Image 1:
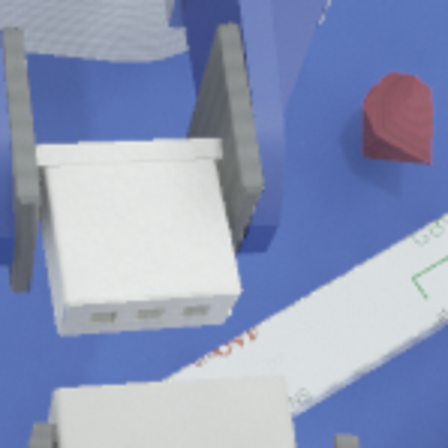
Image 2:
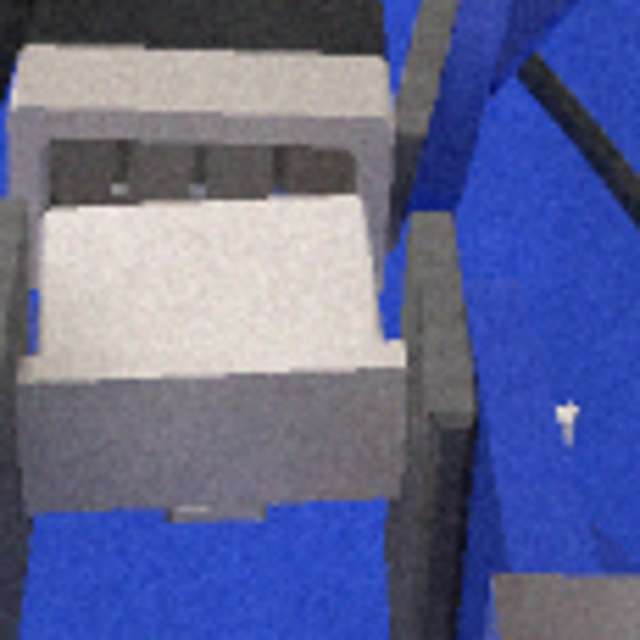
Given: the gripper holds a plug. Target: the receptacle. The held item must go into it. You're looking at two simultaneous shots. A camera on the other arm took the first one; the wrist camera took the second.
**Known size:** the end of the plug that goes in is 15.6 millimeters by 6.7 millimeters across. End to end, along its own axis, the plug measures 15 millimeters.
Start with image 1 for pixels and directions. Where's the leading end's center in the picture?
(149, 314)

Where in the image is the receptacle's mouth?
(163, 403)

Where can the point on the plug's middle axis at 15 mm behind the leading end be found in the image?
(122, 164)

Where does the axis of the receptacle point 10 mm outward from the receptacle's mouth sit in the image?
(149, 298)

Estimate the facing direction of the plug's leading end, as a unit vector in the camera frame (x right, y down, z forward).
[0.17, 0.94, -0.28]

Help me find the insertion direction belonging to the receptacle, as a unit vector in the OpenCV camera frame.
[0.12, 0.96, -0.26]

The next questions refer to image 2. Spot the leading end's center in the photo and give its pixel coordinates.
(205, 256)

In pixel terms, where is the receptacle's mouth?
(198, 205)

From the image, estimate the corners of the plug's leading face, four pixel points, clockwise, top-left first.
(41, 205), (363, 191), (364, 306), (51, 320)

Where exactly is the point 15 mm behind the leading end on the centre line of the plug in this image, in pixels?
(213, 439)

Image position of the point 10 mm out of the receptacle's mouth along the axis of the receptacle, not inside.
(193, 307)

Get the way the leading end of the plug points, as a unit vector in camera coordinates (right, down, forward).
[-0.02, -0.54, 0.84]

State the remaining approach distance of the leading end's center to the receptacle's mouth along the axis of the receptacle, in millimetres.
7.7 mm

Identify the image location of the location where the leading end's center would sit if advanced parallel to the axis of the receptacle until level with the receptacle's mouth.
(208, 180)

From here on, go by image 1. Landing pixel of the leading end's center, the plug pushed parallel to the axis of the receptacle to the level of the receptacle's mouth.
(160, 397)

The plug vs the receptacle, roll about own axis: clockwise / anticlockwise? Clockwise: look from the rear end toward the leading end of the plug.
anticlockwise

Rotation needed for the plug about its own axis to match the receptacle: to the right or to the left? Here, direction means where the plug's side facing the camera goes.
left

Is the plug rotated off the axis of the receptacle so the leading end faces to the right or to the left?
right

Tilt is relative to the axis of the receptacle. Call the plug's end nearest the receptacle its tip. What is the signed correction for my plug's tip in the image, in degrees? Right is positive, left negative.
-3°

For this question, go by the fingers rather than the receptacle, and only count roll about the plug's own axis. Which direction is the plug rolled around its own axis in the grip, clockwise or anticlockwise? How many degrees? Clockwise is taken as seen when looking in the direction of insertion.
anticlockwise, 4°

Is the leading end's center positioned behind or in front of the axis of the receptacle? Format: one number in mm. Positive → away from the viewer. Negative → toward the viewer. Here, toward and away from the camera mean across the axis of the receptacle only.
-1.6

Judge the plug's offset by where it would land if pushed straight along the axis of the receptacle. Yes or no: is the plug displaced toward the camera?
Yes

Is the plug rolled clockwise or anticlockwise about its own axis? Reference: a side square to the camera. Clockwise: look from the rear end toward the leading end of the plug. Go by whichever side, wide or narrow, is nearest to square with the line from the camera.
anticlockwise
